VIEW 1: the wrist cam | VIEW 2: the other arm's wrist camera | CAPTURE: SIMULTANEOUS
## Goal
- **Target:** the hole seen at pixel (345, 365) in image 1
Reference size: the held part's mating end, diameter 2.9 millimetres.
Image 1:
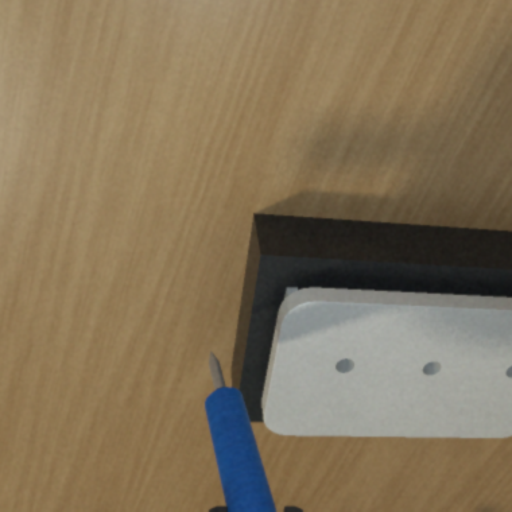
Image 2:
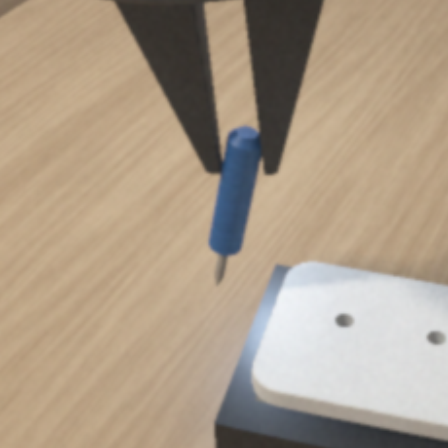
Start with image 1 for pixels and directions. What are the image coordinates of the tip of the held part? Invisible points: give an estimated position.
[210, 351]
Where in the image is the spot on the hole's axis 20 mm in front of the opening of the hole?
[364, 428]
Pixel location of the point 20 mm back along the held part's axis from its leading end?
[227, 414]
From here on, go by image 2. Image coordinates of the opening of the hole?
[344, 320]
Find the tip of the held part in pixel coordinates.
[217, 285]
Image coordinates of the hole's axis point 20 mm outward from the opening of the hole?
[349, 265]
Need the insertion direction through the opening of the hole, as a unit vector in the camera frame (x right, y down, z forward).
[0.02, 0.74, 0.68]
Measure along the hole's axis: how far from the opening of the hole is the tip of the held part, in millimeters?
0.2 mm
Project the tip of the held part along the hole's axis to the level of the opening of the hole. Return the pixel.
[217, 286]
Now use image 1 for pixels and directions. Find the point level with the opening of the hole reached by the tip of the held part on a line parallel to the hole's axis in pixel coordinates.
[210, 351]
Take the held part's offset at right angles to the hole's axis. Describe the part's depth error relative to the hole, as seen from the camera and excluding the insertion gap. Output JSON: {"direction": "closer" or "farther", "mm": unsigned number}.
{"direction": "closer", "mm": 13.7}
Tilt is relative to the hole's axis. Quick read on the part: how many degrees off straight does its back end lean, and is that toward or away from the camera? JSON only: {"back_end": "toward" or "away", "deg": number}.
{"back_end": "away", "deg": 2}
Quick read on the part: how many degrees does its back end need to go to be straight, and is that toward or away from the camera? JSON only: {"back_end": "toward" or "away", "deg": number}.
{"back_end": "toward", "deg": 2}
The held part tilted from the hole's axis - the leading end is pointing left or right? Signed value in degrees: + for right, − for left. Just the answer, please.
-10
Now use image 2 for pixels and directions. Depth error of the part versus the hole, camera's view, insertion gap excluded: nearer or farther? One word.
farther
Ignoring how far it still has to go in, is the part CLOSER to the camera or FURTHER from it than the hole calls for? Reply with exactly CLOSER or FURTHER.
FURTHER
